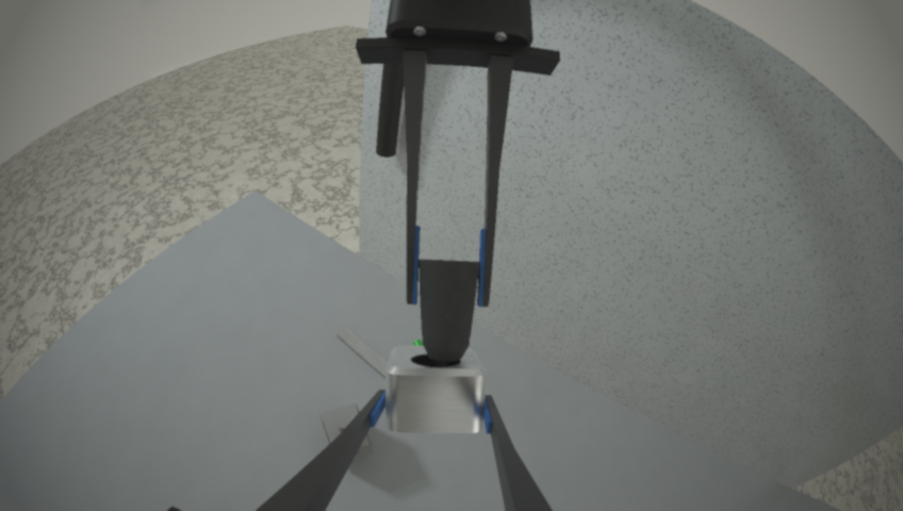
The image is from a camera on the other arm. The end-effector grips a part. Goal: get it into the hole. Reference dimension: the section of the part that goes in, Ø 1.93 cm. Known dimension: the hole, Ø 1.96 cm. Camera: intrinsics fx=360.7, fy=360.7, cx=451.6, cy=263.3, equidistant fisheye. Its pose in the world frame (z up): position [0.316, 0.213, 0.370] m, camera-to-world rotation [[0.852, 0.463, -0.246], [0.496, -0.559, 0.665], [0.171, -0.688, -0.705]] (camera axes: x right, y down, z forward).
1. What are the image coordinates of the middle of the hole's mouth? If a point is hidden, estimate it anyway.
(435, 360)
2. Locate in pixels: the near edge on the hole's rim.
(435, 367)
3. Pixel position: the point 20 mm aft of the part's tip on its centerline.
(447, 308)
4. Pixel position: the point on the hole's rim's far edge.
(436, 354)
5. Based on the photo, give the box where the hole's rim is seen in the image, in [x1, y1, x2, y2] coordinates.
[411, 353, 459, 367]
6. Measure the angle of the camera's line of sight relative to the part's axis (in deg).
75
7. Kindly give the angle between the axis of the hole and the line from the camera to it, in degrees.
74
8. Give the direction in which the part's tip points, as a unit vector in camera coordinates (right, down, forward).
[-0.04, 1.00, 0.01]
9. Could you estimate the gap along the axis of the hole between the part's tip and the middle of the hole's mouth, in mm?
1.0
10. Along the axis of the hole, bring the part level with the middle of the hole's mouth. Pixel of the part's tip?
(445, 358)
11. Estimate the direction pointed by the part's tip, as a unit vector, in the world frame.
[0.43, -0.57, -0.70]
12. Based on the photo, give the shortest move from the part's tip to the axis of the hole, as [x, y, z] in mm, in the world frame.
[-2.6, -3.6, 1.3]
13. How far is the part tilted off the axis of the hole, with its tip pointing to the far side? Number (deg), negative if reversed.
0
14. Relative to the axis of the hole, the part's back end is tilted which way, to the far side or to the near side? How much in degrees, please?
0°
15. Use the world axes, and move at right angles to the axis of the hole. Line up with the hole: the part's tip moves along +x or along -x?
-x
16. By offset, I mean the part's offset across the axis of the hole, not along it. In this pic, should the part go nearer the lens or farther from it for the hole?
Nearer
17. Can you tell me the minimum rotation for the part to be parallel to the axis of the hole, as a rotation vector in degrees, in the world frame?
[0, 0, 0]
